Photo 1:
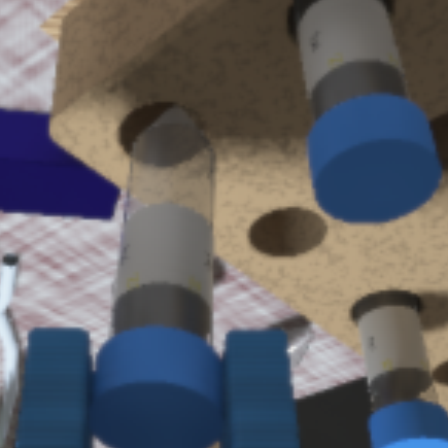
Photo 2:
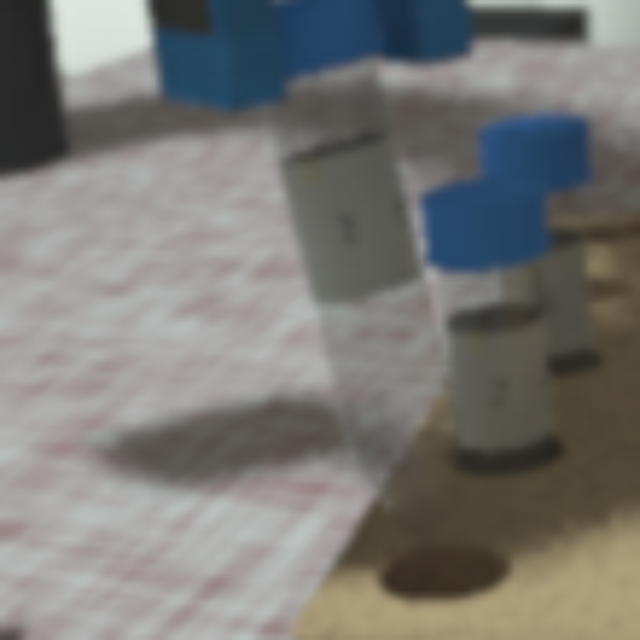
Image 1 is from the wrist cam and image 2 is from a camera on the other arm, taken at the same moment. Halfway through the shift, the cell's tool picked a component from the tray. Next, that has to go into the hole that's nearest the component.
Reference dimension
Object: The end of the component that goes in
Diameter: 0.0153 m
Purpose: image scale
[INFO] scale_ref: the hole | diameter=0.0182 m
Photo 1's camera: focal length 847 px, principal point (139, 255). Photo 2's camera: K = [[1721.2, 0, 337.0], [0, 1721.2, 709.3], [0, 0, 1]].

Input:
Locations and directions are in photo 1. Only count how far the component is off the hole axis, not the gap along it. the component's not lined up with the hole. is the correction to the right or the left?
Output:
to the left
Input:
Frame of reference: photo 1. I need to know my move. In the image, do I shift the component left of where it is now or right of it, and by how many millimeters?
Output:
Left of it, 3 mm
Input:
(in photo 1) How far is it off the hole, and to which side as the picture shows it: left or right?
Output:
3 mm to the right
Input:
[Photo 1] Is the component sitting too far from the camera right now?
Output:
No
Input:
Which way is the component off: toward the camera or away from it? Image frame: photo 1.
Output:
Toward the camera, 7 mm.
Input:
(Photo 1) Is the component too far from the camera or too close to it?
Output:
Too close to the camera, by 7 mm.
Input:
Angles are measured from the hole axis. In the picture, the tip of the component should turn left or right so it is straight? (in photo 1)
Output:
left
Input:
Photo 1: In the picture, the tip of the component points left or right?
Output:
right
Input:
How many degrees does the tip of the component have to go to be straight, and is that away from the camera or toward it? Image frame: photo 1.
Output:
8.2°, toward the camera
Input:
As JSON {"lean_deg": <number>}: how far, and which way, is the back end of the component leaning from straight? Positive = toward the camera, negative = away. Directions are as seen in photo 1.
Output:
{"lean_deg": 8.2}
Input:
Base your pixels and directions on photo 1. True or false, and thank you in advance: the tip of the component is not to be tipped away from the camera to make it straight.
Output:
True
